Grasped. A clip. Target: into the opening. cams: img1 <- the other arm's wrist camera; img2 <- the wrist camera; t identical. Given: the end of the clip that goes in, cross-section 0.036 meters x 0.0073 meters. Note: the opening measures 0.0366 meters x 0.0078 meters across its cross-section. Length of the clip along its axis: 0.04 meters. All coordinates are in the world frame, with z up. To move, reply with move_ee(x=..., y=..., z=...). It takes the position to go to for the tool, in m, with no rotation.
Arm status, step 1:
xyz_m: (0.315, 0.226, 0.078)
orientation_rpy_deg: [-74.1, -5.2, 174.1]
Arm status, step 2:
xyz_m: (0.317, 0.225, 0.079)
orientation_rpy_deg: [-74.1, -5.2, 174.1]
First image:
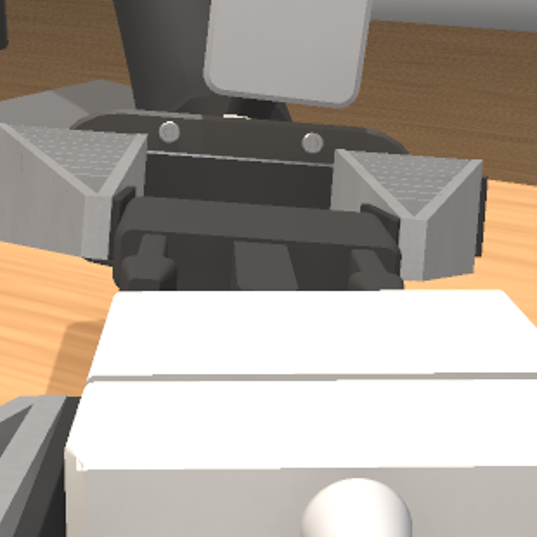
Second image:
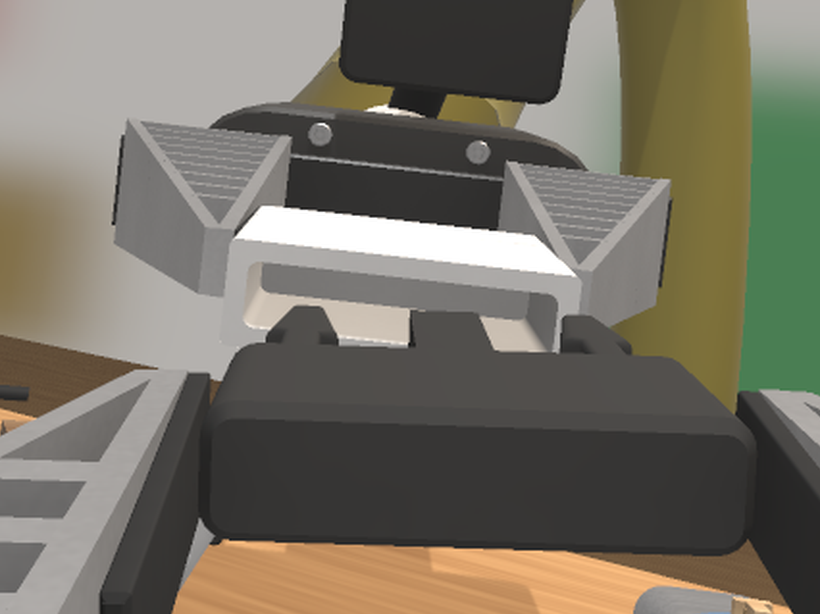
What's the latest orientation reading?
[-74.1, -5.2, 174.1]
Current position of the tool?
(0.317, 0.225, 0.079)
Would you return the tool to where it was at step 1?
move_ee(x=0.315, y=0.226, z=0.078)
